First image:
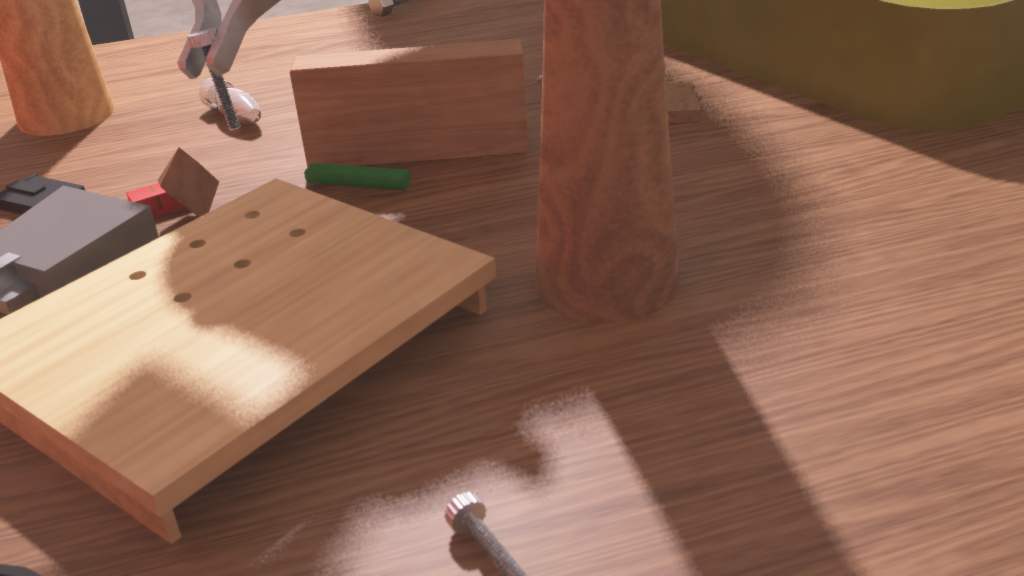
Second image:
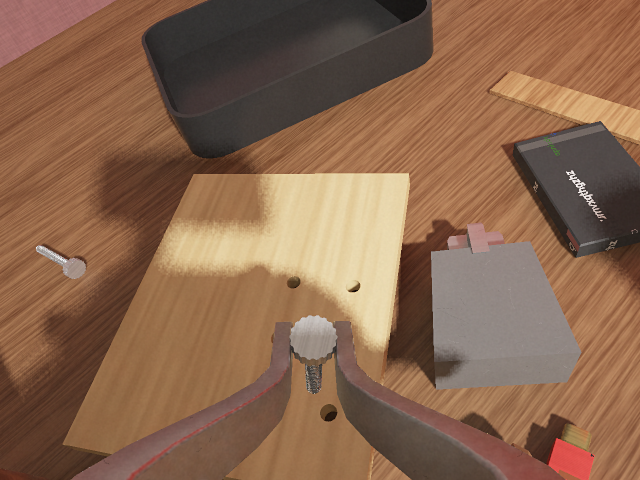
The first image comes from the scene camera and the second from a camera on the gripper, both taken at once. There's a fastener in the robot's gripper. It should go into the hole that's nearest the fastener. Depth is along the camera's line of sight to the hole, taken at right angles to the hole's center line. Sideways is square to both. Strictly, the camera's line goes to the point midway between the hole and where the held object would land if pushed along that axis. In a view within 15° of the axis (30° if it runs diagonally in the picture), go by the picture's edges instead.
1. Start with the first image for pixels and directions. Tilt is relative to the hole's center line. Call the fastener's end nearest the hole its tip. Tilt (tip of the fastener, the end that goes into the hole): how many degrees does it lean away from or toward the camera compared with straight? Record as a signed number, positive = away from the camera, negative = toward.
-11°

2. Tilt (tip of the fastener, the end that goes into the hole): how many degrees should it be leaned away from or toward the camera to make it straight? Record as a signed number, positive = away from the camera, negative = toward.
11°

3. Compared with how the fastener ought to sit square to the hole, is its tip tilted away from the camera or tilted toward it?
Toward it

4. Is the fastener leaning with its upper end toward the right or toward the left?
Its upper end is leaning toward the left.

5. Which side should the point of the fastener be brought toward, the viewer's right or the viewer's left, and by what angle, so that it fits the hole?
The viewer's left, 6°

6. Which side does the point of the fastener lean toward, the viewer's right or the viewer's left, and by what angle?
The viewer's right, 6°

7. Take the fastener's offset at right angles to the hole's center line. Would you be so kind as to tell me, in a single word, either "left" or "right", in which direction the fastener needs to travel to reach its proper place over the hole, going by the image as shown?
left

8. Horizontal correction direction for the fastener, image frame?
left

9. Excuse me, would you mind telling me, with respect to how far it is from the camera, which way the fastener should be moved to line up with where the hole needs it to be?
Nearer the camera

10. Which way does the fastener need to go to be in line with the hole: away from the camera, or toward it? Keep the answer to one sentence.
It needs to go toward the camera.

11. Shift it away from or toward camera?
Toward
